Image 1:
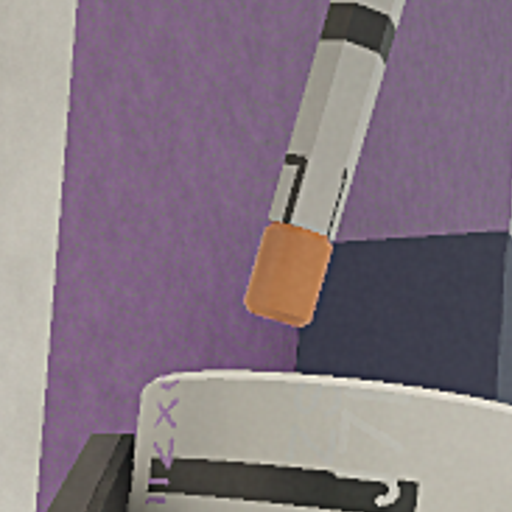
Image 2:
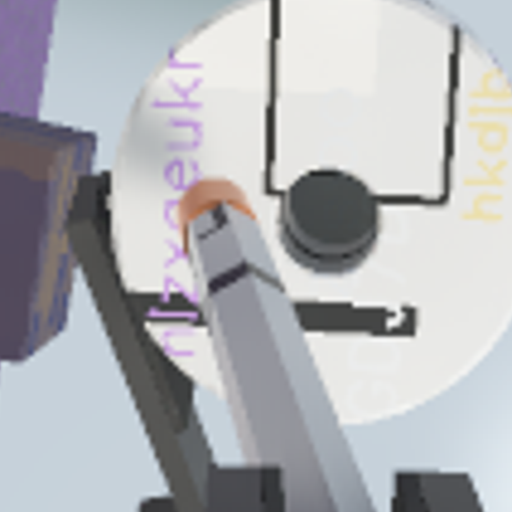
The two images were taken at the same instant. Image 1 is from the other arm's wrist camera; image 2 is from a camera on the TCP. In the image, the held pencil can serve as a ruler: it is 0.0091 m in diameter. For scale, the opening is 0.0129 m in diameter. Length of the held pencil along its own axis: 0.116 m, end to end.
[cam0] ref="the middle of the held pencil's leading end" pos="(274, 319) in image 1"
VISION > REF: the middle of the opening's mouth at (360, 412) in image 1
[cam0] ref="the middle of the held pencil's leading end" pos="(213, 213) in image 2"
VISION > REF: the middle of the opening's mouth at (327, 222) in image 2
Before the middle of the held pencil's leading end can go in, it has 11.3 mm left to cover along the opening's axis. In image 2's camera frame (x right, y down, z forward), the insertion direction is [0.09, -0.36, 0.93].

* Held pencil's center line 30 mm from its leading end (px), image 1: (343, 85)
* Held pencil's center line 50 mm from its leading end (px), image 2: (261, 355)
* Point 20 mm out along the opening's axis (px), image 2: (318, 249)
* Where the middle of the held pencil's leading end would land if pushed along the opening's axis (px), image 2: (222, 199)
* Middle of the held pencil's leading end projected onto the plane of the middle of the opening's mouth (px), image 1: (264, 405)
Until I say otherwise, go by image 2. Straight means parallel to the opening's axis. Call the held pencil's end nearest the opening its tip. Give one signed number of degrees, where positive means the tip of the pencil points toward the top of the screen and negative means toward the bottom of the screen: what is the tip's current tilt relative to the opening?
7
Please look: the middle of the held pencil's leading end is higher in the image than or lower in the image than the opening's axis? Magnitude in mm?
Higher, 2.6 mm
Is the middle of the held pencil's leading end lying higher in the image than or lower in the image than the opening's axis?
Higher
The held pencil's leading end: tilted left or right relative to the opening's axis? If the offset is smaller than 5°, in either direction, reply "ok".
Left
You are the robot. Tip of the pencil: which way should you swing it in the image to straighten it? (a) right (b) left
a
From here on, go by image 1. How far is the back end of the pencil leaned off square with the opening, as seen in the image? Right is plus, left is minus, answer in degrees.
10°
